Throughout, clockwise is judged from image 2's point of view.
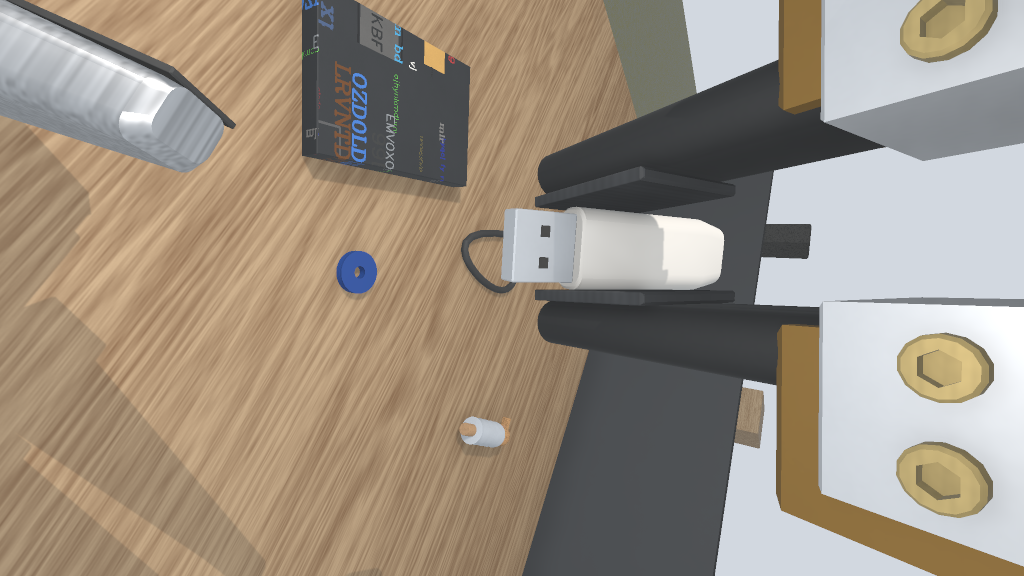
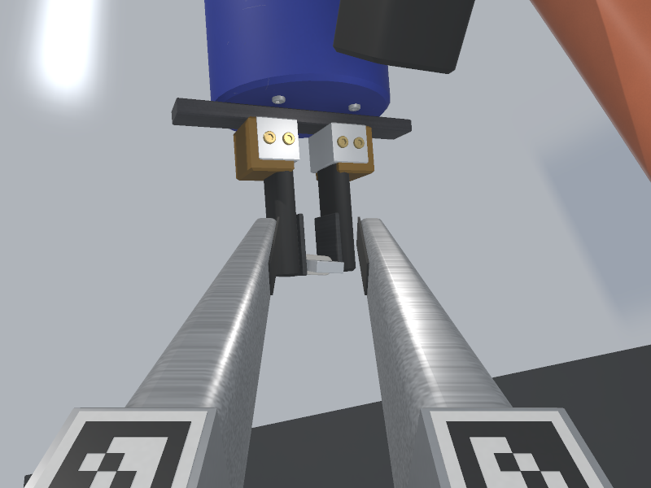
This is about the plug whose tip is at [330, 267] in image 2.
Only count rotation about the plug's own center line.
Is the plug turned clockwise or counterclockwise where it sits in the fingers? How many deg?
clockwise, 6 degrees
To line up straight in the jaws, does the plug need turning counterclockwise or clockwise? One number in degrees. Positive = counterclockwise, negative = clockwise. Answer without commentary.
6
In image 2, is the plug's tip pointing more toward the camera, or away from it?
toward
